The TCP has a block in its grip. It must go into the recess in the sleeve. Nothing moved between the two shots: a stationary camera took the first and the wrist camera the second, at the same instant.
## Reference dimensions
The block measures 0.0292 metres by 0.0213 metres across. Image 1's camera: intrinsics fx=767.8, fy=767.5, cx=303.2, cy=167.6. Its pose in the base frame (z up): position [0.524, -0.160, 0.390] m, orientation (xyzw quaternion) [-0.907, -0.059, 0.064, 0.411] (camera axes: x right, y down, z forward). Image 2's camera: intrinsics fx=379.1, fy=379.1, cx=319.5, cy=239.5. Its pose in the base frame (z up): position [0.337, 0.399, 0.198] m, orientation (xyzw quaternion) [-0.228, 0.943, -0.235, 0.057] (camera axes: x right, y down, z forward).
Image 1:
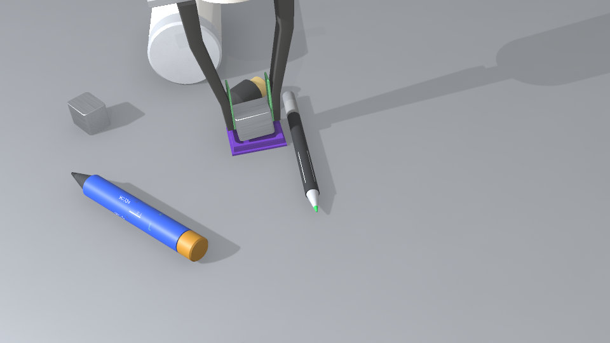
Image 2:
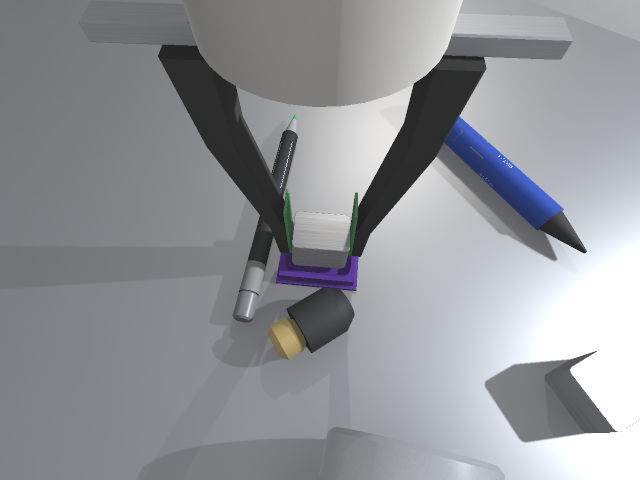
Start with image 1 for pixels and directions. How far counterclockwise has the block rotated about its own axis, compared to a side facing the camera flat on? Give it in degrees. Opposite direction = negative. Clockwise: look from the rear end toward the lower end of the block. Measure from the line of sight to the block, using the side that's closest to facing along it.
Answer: 4
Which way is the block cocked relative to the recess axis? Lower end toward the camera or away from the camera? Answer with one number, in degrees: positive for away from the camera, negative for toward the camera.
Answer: 0
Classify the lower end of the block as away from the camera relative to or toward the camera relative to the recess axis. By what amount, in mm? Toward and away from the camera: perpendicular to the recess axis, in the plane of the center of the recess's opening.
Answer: toward, 1 mm
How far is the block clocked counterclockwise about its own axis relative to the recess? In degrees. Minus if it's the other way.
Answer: 3
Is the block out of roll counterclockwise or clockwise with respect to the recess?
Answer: counterclockwise
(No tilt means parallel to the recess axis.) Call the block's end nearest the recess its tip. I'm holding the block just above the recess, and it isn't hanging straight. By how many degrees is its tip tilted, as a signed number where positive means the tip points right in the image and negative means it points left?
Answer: 3°
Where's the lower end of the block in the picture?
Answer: (255, 129)
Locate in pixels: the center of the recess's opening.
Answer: (255, 130)
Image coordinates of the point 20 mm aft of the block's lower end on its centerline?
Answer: (250, 110)
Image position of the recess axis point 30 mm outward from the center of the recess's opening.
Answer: (251, 100)
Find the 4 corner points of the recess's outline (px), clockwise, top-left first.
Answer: (233, 124), (271, 117), (277, 135), (237, 142)
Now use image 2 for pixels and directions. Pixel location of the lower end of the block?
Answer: (319, 249)
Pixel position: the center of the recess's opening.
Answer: (319, 251)
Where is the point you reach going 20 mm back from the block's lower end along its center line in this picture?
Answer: (321, 232)
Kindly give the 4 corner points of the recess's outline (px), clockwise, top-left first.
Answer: (293, 230), (349, 235), (346, 274), (287, 268)
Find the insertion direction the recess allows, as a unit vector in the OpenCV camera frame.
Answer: [0.00, 0.47, 0.88]
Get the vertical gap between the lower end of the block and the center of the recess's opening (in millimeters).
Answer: 1 mm
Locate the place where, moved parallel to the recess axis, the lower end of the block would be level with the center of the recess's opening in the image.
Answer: (319, 250)
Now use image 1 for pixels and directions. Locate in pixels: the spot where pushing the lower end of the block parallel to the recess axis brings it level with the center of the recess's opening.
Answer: (255, 130)
